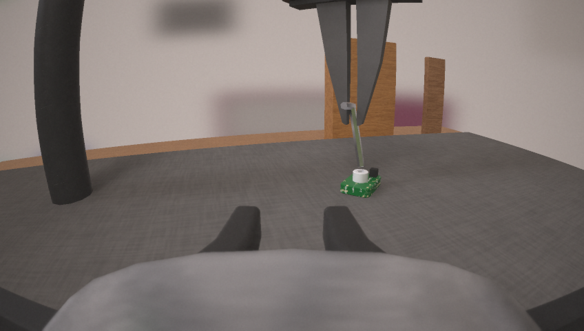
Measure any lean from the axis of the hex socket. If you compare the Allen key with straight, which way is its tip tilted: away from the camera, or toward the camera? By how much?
Toward the camera, 10 degrees

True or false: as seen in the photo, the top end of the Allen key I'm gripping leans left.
True

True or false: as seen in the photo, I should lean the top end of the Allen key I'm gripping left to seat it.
False
